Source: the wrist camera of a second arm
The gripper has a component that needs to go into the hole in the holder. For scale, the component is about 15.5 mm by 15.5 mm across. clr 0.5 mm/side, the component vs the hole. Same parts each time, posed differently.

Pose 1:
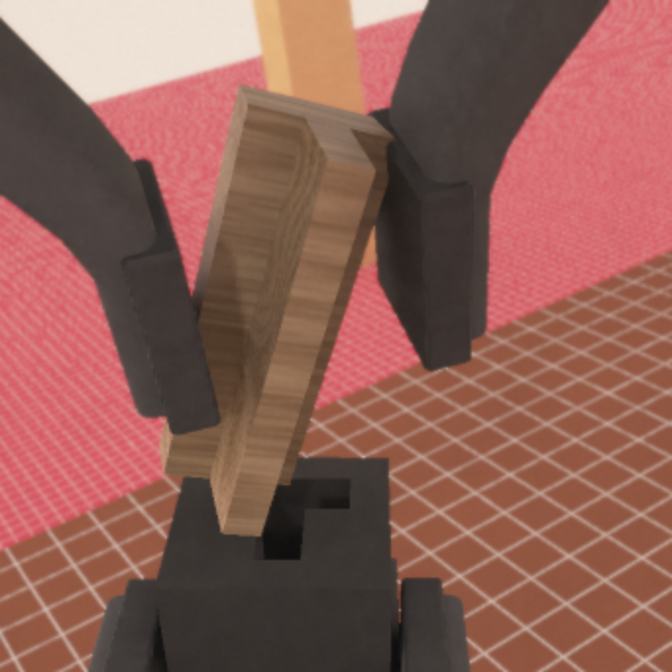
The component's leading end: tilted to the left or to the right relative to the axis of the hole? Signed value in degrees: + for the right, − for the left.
-17
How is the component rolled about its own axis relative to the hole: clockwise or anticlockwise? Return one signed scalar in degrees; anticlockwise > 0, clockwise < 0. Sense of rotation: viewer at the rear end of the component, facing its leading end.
15

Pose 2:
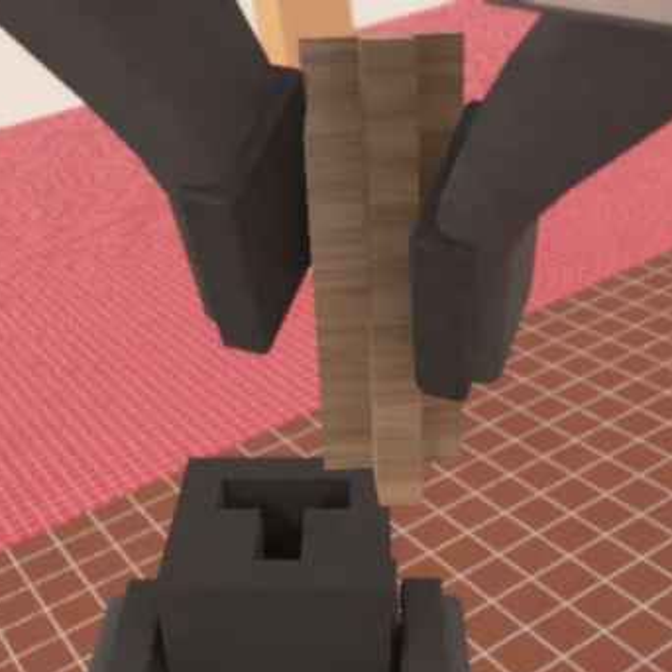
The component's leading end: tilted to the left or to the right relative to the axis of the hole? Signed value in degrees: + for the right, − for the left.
2
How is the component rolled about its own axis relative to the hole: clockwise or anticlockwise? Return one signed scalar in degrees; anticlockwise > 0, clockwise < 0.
4
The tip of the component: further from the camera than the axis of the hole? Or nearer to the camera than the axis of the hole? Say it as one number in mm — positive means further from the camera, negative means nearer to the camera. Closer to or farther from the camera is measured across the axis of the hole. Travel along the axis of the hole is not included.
-7

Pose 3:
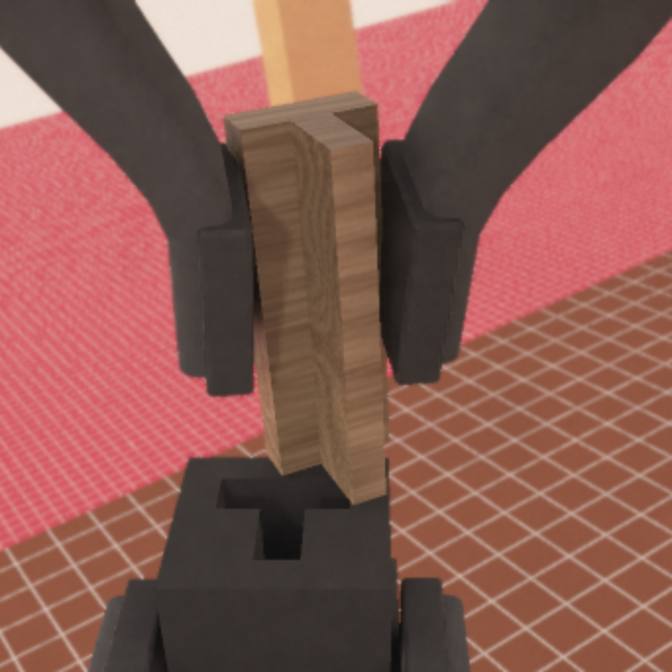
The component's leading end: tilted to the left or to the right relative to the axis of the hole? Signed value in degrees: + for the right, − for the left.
3
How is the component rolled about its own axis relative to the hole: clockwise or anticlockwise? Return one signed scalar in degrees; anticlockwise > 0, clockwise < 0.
26
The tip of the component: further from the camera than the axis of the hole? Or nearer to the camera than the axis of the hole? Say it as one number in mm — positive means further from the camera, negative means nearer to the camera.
10

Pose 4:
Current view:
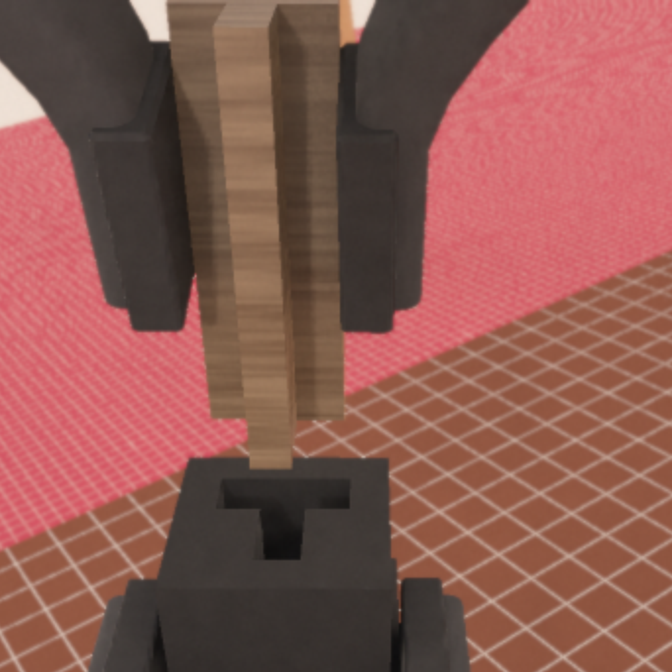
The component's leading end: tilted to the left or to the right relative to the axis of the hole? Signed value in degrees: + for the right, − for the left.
0
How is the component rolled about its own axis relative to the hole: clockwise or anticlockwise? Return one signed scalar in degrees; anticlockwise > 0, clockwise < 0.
0
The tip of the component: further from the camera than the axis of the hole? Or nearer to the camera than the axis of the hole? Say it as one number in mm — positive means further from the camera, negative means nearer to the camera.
0

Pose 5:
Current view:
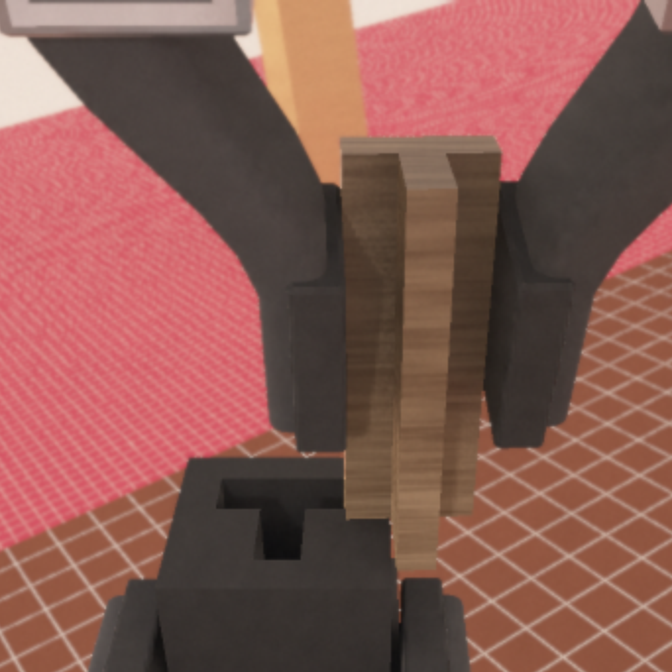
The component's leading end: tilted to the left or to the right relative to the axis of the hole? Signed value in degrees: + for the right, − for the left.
0
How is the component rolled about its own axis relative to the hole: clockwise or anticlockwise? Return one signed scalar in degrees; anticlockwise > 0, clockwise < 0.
3
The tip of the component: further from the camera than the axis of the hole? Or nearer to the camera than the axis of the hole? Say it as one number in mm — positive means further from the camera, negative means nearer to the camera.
-3
